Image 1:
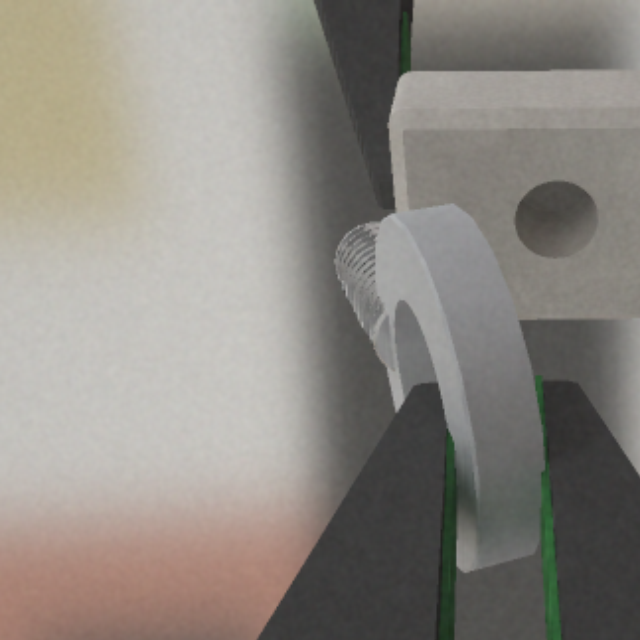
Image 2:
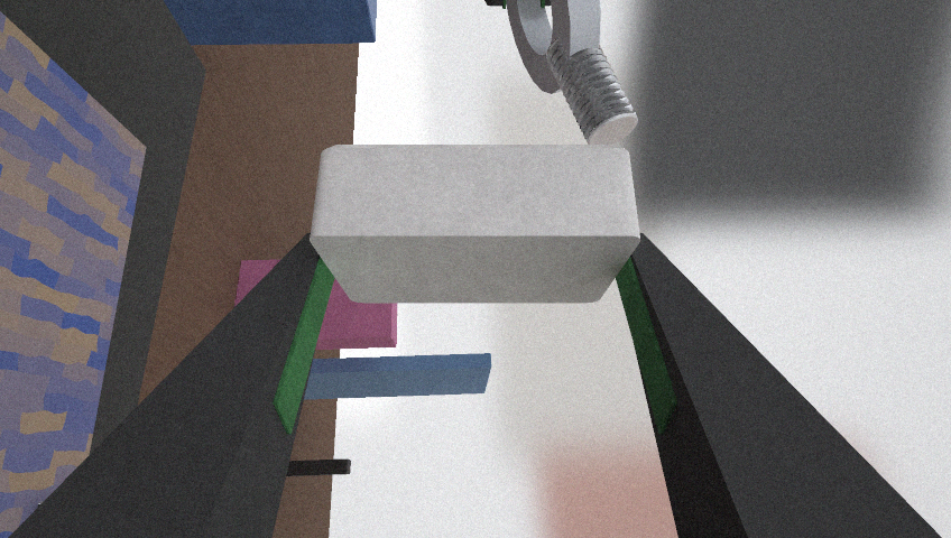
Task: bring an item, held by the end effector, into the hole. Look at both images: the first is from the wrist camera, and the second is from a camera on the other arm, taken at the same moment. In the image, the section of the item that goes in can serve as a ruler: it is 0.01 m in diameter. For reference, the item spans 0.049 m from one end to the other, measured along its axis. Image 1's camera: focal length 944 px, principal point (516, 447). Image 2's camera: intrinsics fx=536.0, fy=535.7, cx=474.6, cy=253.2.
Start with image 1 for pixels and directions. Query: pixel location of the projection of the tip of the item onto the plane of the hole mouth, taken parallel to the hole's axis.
(382, 219)
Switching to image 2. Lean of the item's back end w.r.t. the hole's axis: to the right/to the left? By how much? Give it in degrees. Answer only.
19° left
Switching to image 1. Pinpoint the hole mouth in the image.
(556, 220)
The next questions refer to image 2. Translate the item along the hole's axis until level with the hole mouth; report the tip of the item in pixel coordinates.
(619, 184)
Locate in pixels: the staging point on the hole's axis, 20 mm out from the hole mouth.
(485, 91)
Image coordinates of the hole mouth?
(486, 185)
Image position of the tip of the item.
(613, 132)
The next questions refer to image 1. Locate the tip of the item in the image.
(374, 258)
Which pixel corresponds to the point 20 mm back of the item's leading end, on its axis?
(418, 335)
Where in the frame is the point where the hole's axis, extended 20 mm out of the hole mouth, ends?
(565, 298)
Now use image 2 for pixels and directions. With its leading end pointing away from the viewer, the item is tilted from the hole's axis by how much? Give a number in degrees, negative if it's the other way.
6
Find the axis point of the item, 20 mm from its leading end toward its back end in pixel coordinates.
(569, 47)
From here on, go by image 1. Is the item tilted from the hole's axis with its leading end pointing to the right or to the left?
Left
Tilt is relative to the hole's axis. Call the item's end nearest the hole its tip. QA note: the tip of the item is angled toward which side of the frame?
Left
